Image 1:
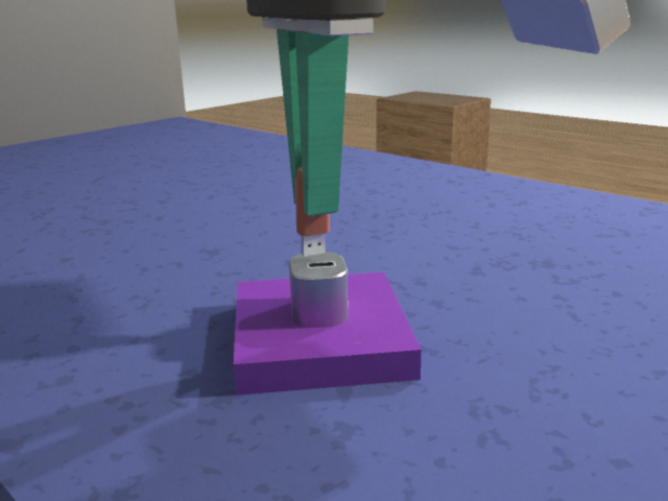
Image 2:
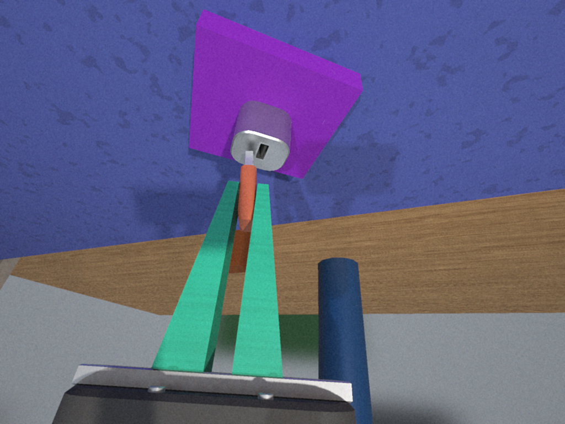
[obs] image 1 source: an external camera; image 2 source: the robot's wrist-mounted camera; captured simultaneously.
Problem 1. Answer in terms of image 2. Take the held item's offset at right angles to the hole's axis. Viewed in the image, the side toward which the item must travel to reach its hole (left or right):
Right
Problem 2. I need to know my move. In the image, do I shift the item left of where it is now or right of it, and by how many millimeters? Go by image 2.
Right of it, 7 mm
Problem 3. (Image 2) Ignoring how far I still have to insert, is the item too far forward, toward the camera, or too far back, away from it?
It's too far back.
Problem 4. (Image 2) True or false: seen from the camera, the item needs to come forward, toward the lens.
True
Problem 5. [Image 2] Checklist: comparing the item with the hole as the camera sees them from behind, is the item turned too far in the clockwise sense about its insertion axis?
No
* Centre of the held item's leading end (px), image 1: [313, 253]
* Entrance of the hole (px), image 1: [321, 264]
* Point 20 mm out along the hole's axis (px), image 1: [320, 227]
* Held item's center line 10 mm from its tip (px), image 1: [312, 235]
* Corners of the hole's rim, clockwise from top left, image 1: [308, 263], [333, 261], [334, 265], [309, 267]
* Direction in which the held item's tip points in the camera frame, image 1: [0.00, 0.90, 0.44]
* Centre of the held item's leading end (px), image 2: [249, 157]
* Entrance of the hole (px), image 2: [262, 151]
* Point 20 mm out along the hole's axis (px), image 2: [258, 178]
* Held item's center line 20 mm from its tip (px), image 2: [248, 185]
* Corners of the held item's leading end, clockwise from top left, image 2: [245, 150], [253, 150], [253, 164], [246, 164]
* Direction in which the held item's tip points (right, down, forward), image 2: [-0.03, -0.86, 0.51]
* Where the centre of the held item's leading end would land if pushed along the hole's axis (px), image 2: [250, 152]
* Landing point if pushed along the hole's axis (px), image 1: [313, 260]
